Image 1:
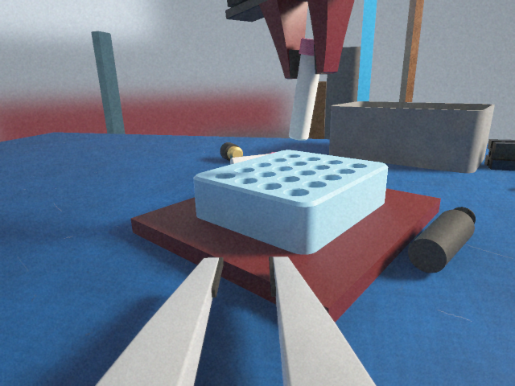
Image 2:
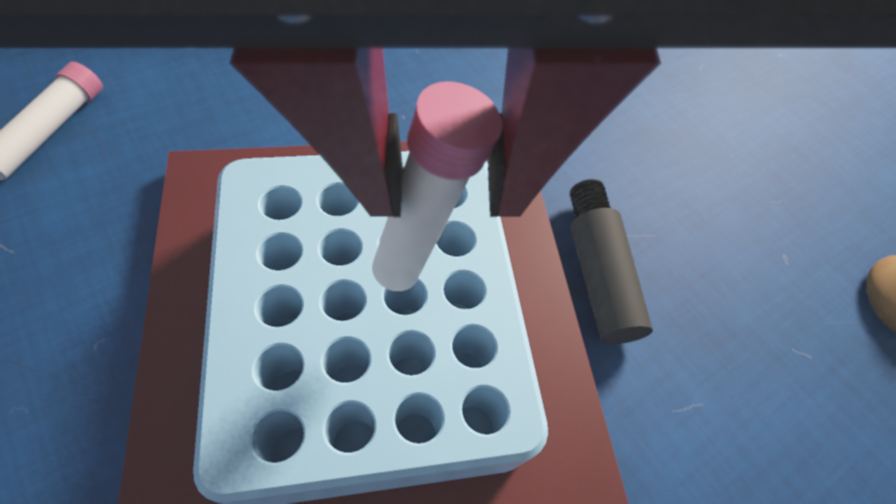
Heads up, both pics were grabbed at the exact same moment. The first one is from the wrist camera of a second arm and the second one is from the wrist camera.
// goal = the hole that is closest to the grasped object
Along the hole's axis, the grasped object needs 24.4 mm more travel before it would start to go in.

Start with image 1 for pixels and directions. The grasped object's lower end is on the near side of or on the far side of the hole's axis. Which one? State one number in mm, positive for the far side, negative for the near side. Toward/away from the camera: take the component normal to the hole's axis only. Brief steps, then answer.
Image 1: tip at (298, 137), hole at (305, 172)
Image 2: tip at (395, 271), hole at (404, 294)
Let g be the gap along the axis, d the offset away from image 1's camera, and s the offset to the right in image 1
s ≈ -5.2 mm
In image 1 it looks 23.2 mm out along the axis: 0.97 g + 0.26 d = 23.2
In image 2 it looks -3.0 mm across the axis (right is positive): -0.68 d + 0.74 s = -3.0
Solving: g = 24.3 mm, d = -1.2 mm
=> -1.2

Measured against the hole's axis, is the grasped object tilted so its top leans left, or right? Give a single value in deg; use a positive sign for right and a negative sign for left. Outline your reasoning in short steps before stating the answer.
Tip at (298, 137)
50 mm back along its center line: (311, 57)
If it were straight, that would be at (299, 57)
The difference has a component of 11.9 px right
At about 1.65 px/mm, that's 11.9 / 1.65 = 7.2 mm
Its top leans asin(7.2 / 50) = 8° that way, so its tip points left
=> +8

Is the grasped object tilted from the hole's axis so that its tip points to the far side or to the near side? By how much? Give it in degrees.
Far side, 6°

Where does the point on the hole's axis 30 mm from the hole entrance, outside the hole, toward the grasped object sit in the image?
(306, 128)

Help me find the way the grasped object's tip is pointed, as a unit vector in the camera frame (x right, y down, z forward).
[-0.11, 0.89, 0.43]

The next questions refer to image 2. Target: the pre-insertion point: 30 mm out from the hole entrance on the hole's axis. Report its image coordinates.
(407, 247)

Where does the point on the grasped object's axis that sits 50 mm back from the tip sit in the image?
(445, 152)

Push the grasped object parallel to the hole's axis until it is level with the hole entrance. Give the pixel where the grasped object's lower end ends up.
(394, 306)

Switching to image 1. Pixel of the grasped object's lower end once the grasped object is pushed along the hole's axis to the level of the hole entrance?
(297, 172)
